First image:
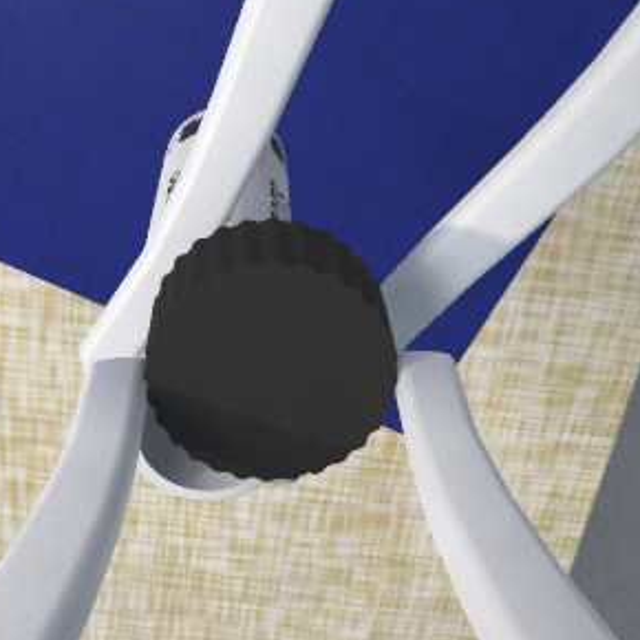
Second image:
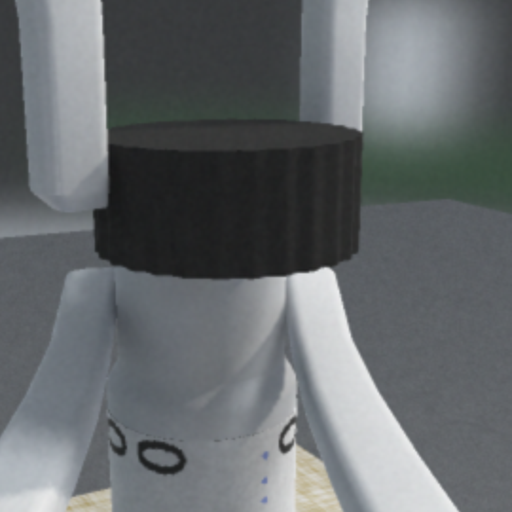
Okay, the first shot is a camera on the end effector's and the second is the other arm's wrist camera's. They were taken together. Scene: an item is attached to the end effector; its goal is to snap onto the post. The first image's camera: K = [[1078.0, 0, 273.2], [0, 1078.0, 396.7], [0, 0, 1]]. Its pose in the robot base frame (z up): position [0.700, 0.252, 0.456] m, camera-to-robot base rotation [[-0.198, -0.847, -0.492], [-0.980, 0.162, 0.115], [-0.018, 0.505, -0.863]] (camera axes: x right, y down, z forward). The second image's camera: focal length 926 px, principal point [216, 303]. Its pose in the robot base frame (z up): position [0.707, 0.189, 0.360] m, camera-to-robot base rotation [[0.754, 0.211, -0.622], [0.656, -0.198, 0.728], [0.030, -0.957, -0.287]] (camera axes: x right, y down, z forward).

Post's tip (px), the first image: [206, 434]
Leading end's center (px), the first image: [269, 327]
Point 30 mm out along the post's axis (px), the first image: [195, 586]
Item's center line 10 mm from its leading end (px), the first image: [270, 368]
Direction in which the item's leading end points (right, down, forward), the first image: [-0.02, -0.52, 0.85]
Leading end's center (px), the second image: [226, 244]
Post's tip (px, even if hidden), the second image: [199, 219]
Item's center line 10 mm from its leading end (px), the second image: [226, 154]
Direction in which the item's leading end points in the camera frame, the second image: [0.01, 0.96, 0.29]
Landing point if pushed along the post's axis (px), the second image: [227, 252]
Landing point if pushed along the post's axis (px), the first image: [269, 324]
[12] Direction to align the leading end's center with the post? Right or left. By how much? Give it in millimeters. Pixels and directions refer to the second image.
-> 3.2 mm left
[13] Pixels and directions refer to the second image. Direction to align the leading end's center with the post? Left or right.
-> Left
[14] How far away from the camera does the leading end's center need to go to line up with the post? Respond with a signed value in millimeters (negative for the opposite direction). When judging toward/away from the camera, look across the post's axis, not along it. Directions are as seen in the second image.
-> 18.2
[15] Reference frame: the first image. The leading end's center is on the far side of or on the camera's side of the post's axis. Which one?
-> Camera's side
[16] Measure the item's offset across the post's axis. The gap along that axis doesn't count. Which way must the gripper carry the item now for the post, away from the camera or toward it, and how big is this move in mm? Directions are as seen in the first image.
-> Away from the camera, 16.8 mm.
